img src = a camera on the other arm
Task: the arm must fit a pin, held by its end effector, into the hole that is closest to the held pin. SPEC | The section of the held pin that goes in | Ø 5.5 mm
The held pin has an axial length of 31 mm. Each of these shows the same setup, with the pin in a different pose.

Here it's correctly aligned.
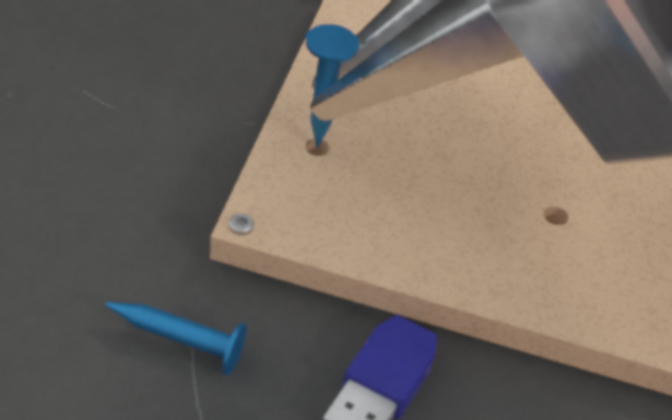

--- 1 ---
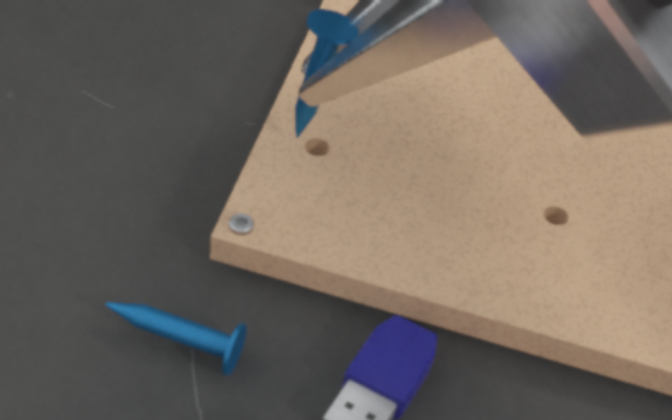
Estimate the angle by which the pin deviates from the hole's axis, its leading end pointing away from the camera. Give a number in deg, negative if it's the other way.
-7

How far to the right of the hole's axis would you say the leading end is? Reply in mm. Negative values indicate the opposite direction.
-5.3

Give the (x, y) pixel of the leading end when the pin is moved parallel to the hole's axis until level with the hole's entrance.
(295, 145)

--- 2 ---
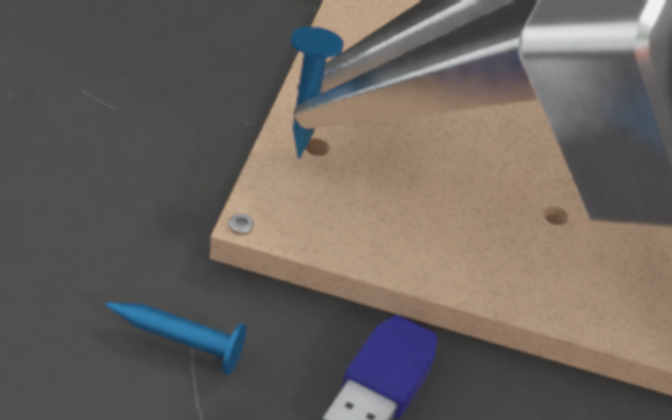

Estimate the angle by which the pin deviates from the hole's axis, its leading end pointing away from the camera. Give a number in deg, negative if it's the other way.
-10

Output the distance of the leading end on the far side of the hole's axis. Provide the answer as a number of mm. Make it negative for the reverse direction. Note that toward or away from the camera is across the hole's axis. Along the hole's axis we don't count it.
-5.5

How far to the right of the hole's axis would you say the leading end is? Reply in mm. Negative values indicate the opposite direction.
-4.2

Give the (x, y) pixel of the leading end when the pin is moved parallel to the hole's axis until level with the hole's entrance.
(298, 160)

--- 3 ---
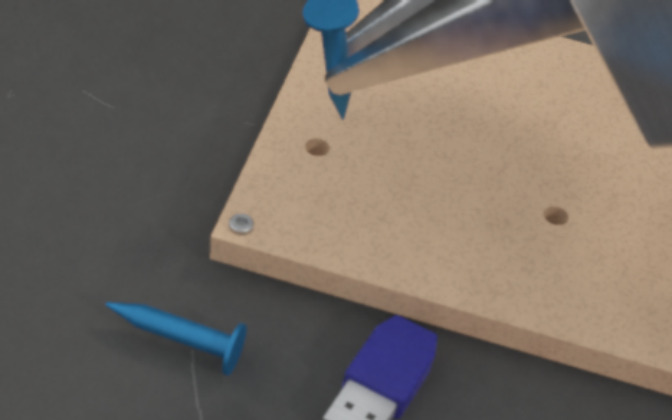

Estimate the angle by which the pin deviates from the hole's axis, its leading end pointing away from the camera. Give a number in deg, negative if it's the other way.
4

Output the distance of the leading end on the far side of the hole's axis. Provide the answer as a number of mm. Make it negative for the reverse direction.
-3.1

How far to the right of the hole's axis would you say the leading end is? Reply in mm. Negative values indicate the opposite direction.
5.1

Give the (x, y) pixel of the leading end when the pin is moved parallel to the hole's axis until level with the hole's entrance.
(336, 159)

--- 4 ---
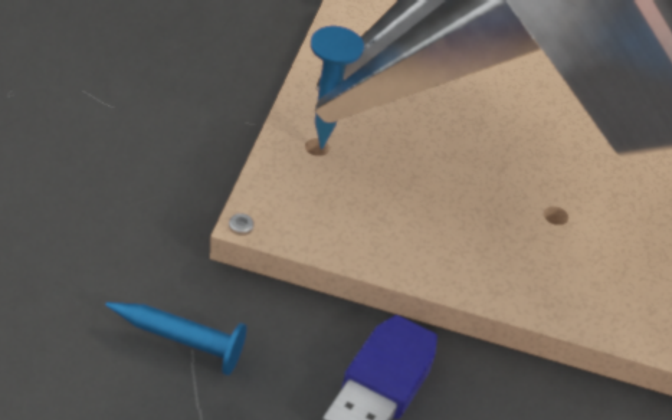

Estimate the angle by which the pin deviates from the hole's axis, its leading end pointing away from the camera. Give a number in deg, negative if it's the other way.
1

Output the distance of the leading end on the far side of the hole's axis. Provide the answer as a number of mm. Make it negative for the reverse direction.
-1.8

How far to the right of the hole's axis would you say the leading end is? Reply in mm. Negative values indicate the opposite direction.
1.1

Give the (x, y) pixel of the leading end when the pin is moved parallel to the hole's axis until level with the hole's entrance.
(321, 153)

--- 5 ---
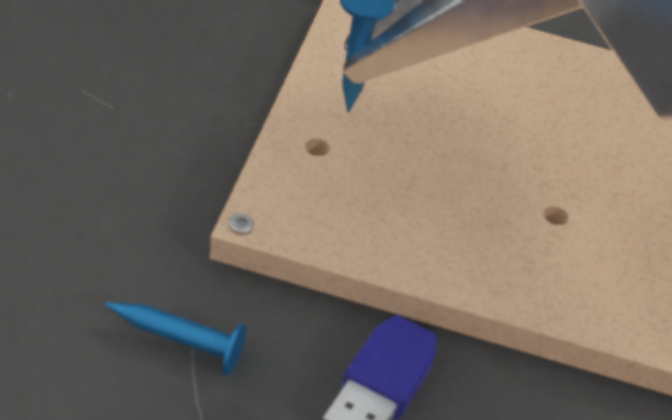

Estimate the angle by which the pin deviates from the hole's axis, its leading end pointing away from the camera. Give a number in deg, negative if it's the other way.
0

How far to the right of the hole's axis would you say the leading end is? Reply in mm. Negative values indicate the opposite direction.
6.1

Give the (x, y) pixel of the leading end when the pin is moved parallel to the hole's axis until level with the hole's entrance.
(342, 149)

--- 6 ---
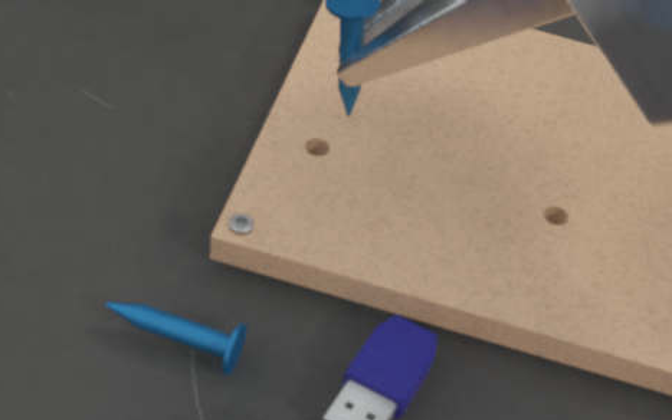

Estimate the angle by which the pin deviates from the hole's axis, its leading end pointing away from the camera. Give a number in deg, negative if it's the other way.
-1

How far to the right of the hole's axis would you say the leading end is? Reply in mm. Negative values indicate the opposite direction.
6.3

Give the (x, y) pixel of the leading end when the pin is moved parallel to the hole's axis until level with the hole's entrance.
(342, 149)

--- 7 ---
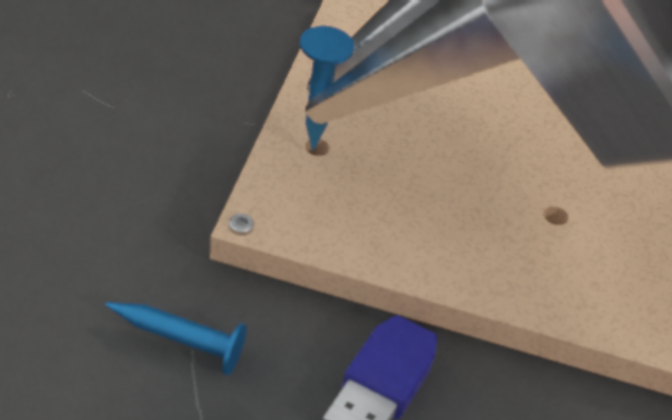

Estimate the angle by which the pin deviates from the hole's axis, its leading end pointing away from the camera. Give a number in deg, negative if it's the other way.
0

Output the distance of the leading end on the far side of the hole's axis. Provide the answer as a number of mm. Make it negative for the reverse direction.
-3.2

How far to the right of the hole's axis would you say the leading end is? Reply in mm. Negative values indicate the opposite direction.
-1.0

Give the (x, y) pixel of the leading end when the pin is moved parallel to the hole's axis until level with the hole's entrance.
(311, 155)
